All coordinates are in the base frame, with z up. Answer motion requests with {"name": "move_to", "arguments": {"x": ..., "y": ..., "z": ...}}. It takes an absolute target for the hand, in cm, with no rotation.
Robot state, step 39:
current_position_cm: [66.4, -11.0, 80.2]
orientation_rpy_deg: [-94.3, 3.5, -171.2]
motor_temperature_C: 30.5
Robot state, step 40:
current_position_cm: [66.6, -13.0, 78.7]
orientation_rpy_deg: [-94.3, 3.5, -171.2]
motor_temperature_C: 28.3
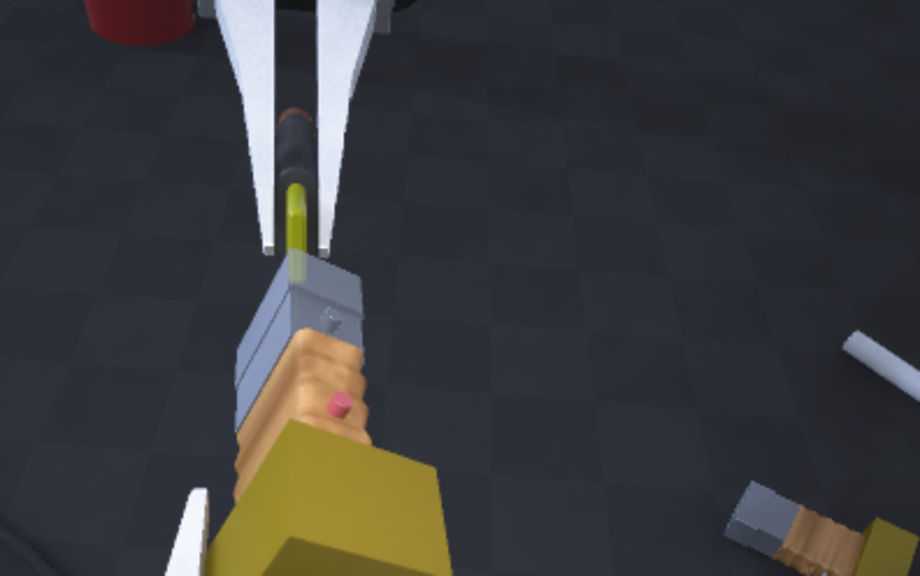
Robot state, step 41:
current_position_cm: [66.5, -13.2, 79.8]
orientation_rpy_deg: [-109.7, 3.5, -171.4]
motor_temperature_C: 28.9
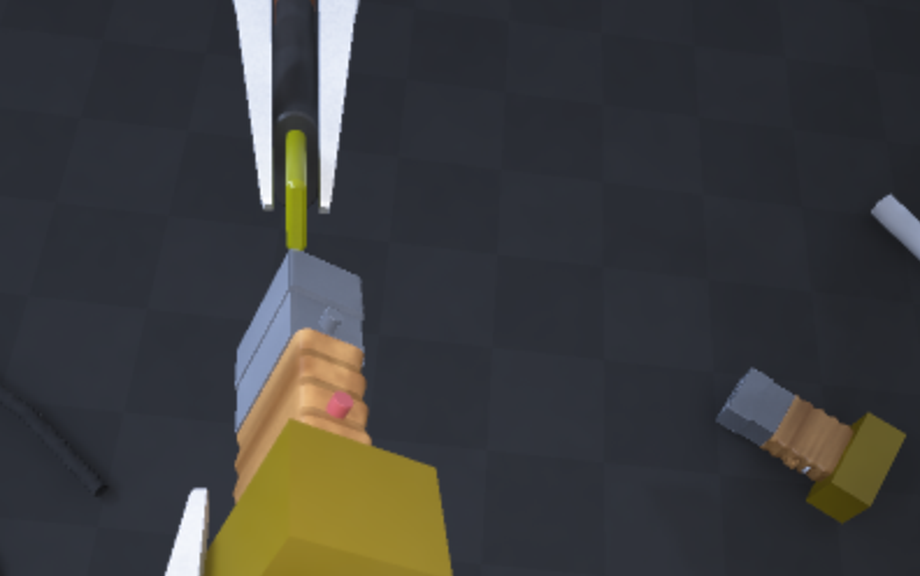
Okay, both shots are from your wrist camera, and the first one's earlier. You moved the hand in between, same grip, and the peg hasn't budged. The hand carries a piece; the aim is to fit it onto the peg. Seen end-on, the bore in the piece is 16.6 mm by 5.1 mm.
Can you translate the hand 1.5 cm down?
{"name": "move_to", "arguments": {"x": 66.5, "y": -13.2, "z": 78.3}}

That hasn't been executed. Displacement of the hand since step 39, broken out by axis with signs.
[0.1, -2.2, -0.4]
